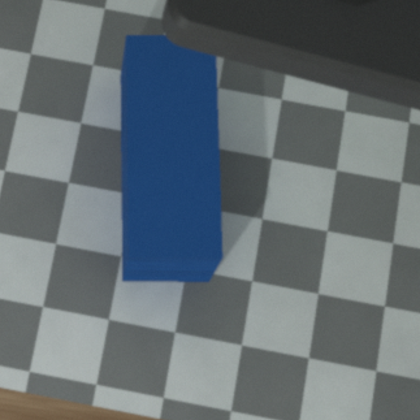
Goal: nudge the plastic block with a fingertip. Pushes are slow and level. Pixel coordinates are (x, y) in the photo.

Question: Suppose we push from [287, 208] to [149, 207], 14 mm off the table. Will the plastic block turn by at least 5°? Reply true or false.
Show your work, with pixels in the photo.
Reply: In the photo, it goes mostly left.
The center of mass is at [168, 160]. Projected to the push's height, it's at [166, 166].
The push's line passes below the center of mass.
Pushing left, below the center of mass, turns it clockwise.
Answer: true
